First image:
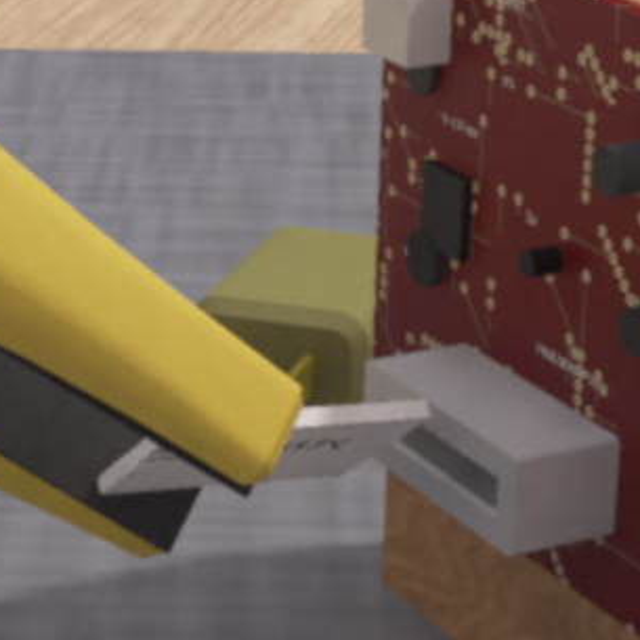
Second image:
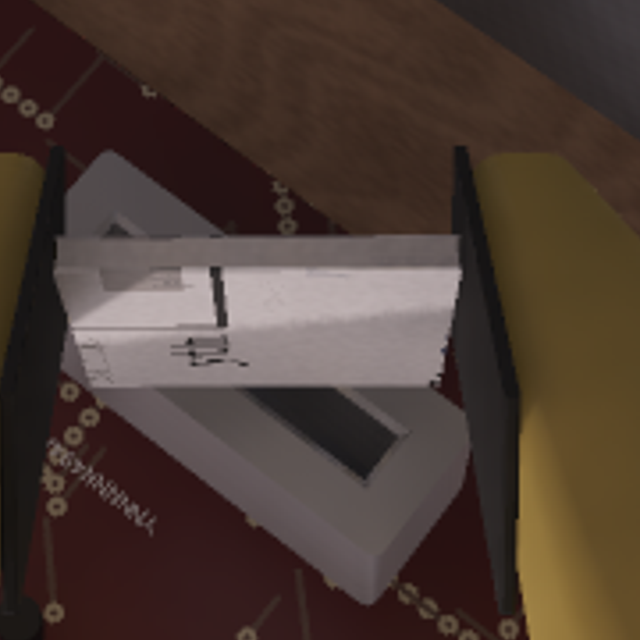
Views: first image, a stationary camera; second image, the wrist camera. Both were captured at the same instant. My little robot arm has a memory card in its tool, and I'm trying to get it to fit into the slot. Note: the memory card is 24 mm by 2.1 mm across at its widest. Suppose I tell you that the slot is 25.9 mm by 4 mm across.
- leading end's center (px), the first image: (384, 438)
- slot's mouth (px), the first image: (435, 454)
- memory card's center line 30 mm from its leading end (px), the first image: (150, 456)
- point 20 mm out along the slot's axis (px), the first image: (285, 484)
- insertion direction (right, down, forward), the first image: [0.90, -0.17, 0.39]
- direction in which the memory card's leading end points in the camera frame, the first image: [0.92, -0.07, 0.38]
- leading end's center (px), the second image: (265, 371)
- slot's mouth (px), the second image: (236, 345)
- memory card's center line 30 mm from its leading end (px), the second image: (257, 261)
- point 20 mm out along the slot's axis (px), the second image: (235, 245)
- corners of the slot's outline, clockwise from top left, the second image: (114, 219), (399, 433), (364, 478), (79, 260)
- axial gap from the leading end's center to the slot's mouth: 4.8 mm
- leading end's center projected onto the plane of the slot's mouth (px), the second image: (265, 393)
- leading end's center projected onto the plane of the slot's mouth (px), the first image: (419, 431)

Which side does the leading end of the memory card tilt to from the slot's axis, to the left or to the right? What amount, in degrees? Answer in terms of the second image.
right, 1°

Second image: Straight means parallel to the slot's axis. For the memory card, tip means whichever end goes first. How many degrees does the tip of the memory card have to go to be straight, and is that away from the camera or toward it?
6°, toward the camera

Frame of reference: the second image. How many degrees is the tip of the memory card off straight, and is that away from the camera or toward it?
6°, away from the camera

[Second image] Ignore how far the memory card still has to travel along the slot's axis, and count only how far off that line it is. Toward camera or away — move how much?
3.5 mm away from the camera.

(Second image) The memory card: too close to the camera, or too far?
Too close

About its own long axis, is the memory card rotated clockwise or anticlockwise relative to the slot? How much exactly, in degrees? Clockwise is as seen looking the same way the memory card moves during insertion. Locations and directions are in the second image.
anticlockwise, 38°

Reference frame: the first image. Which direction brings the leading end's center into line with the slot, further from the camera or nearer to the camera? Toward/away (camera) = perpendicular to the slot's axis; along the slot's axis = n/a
nearer

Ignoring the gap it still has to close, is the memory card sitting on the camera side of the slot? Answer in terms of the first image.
No

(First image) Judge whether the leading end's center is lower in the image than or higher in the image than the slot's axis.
higher

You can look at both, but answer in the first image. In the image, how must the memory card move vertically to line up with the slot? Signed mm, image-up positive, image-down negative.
-3.0 mm
